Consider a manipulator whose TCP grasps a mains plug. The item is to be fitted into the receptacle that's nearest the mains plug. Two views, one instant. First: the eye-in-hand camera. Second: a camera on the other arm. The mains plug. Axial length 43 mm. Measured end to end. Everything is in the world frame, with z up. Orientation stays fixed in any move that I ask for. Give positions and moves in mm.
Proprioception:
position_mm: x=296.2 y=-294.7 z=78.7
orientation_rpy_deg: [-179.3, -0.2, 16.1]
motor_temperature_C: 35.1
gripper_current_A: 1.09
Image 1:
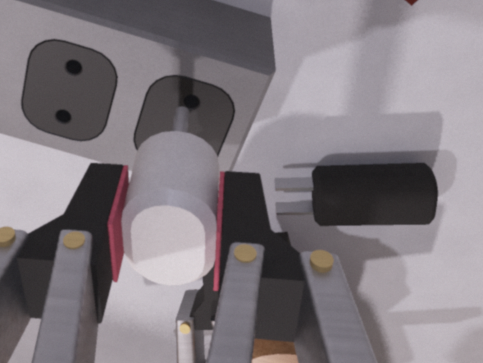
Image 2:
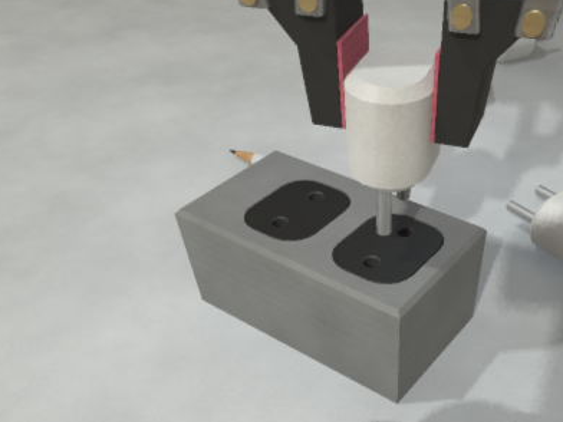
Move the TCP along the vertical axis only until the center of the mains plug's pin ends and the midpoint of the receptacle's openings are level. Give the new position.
x=296.2 y=-294.7 z=68.7
